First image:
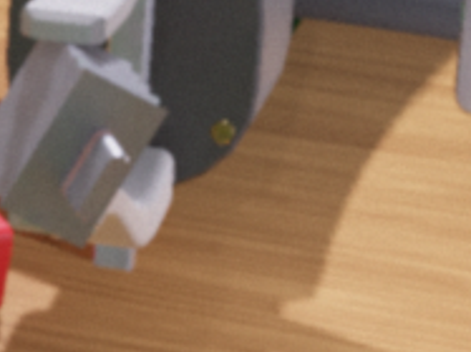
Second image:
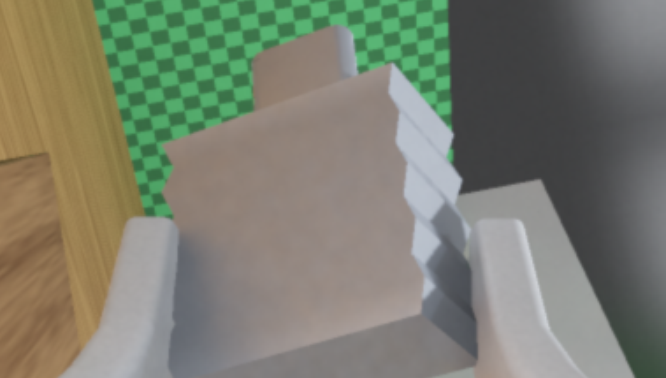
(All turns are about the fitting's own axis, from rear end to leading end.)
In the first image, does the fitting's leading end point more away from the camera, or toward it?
Toward
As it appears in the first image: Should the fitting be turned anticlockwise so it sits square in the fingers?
Yes
